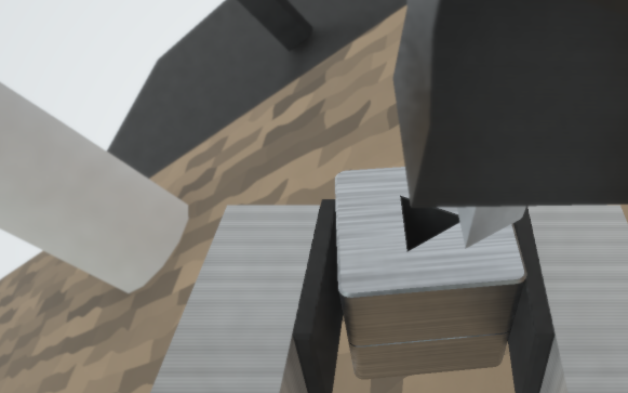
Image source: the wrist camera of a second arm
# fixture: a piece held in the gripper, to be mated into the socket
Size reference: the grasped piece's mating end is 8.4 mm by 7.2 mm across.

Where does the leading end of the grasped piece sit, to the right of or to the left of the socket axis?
right

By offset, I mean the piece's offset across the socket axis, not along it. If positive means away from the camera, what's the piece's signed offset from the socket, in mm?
-9 mm

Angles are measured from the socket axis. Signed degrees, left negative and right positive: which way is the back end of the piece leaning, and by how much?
+5°

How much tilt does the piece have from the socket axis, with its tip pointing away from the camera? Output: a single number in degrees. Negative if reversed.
-1

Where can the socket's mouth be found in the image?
(425, 221)

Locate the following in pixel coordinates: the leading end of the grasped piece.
(479, 220)

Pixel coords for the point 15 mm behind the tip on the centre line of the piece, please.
(510, 108)

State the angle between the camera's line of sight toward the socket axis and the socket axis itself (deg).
42

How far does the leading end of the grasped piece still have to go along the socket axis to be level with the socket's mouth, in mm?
11 mm

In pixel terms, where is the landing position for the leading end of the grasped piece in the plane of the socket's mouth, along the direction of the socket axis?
(471, 276)
